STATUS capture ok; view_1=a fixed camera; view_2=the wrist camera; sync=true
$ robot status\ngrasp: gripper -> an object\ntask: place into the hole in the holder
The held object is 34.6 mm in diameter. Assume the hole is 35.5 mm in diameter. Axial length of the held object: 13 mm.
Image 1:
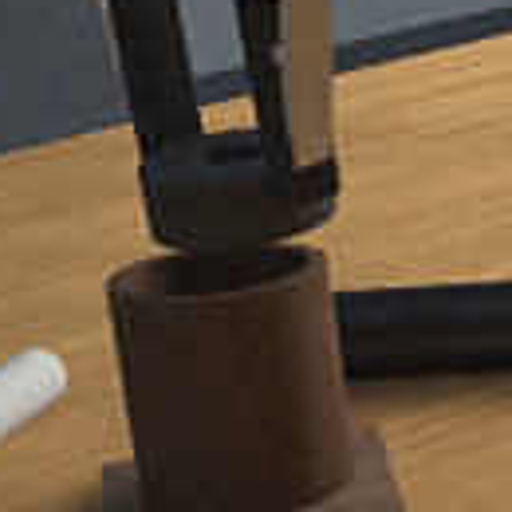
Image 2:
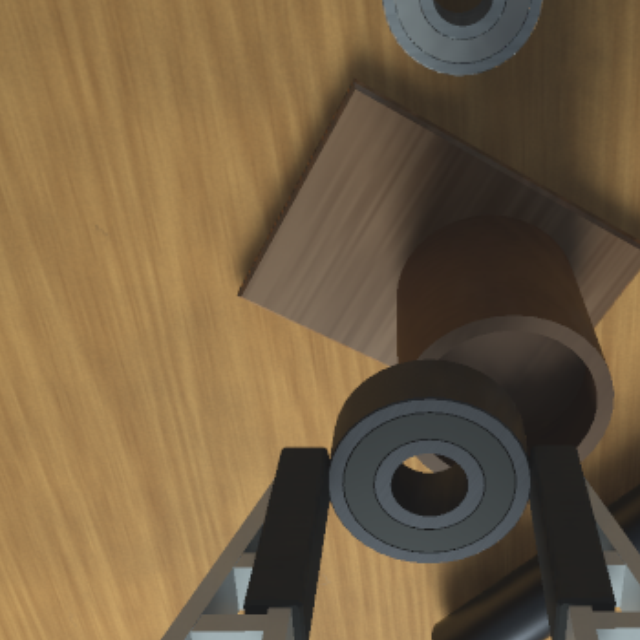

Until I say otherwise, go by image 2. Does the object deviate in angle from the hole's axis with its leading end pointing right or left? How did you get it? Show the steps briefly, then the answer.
Leading end at [429, 443]
10 mm back along its center line: [429, 475]
If it were straight, that would be at [431, 479]
The difference has a component of 1.5 px left
At about 5.82 px/mm, that's 1.5 / 5.82 = 0.3 mm
Its rear end leans asin(0.3 / 10) = 2° that way, so its leading end points right
Answer: right
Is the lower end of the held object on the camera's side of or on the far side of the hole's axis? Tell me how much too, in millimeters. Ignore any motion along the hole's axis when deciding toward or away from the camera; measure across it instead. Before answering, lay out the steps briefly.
Image 2: leading end at [429, 443], hole at [506, 408]
Image 1: leading end at [244, 219], hole at [217, 270]
Let g be the gap along the axis, d the offset away from image 2's camera, and s the offset to the right in image 2
s ≈ -15.1 mm
In image 2 it looks 3.6 mm out along the axis: 0.6 g + 0.8 d + 0.06 s = 3.6
In image 1 it looks 8.6 mm out along the axis: 0.97 g + 0.15 d + 0.19 s = 8.6
Solving: g = 12.4 mm, d = -3.7 mm
Answer: 3.7 mm to the camera's side
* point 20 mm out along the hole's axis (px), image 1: [201, 168]
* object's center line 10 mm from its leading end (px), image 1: [234, 168]
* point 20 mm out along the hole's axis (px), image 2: [518, 475]
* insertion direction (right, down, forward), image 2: [-0.05, -0.53, 0.84]
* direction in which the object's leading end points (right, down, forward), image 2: [-0.01, -0.47, 0.88]
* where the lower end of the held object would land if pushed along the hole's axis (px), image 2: [426, 402]
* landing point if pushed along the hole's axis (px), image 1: [254, 284]
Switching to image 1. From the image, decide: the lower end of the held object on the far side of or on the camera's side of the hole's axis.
camera's side
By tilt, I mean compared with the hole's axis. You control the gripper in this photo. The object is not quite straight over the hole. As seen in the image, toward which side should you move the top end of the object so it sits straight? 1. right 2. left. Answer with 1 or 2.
1
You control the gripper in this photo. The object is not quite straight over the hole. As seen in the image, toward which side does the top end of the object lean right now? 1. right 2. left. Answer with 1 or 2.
2
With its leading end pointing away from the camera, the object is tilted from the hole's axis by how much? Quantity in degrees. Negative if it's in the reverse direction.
4
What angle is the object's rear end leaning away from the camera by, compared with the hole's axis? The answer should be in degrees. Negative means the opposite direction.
-4
